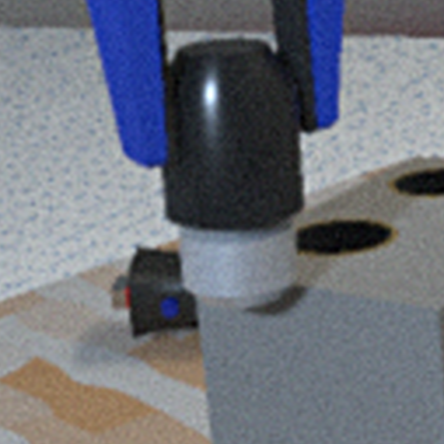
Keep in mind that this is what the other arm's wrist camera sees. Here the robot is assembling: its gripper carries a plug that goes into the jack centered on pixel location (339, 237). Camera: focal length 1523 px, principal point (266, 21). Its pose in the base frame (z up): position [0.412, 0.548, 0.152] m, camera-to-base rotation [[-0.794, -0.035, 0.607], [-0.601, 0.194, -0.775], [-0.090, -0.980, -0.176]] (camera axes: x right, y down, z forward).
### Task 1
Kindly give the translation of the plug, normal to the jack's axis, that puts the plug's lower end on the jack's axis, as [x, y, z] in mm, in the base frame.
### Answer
[1.8, -30.2, 0.0]
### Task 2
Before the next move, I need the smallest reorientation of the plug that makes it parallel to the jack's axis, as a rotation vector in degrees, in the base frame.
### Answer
[-1, 0, 0]
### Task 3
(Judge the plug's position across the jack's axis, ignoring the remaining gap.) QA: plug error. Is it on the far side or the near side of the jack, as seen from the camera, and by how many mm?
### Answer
Near side, 25 mm
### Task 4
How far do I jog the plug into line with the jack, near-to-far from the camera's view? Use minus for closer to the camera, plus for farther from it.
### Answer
+25 mm
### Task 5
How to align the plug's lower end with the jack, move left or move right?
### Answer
right
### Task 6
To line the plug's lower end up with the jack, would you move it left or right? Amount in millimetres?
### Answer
right, 17 mm
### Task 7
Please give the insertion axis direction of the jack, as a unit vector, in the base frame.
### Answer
[0.00, 0.00, -1.00]
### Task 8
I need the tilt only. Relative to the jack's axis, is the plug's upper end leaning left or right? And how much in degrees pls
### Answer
right, 1°
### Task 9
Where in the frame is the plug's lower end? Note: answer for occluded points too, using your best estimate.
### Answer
(241, 294)
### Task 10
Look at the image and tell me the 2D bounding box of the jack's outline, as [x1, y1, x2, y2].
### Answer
[286, 220, 392, 255]
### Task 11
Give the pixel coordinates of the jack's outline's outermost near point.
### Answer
(342, 254)
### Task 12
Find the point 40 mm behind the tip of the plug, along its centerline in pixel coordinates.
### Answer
(222, 47)
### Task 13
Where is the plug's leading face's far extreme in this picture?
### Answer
(241, 281)
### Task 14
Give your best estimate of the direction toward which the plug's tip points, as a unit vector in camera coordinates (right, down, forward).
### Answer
[0.07, 0.98, 0.16]
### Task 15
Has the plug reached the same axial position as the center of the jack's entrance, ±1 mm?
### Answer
yes
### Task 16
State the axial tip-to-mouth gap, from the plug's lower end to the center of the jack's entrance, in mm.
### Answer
0 mm
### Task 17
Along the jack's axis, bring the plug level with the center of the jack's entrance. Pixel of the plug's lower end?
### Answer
(242, 296)
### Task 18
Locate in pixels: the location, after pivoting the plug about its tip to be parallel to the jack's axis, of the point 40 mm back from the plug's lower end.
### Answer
(217, 48)
